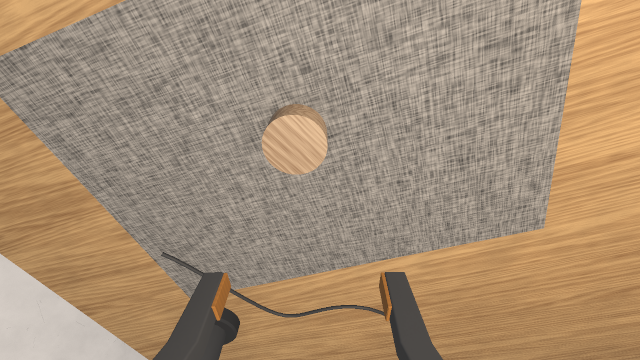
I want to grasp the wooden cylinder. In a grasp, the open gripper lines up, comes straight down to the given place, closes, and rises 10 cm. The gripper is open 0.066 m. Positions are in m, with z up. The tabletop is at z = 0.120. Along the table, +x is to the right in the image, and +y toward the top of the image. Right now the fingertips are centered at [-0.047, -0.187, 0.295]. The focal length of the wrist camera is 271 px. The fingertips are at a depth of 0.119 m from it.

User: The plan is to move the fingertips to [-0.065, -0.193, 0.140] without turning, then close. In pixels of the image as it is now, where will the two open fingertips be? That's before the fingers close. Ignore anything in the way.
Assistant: [260, 142] and [331, 141]

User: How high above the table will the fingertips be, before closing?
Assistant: 0.020 m

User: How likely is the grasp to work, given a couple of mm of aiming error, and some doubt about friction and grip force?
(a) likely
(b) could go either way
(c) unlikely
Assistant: a

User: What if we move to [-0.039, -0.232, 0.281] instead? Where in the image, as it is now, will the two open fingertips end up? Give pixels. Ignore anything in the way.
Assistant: [265, 308] and [380, 309]

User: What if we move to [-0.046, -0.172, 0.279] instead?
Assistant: [235, 228] and [378, 227]

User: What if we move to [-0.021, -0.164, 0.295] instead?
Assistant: [285, 242] and [454, 241]

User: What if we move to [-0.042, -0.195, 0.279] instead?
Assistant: [252, 261] and [382, 260]

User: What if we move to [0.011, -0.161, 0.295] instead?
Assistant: [367, 239] and [540, 238]

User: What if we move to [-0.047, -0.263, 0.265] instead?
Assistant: [262, 312] and [358, 312]

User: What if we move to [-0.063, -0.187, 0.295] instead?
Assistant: [192, 278] and [342, 278]
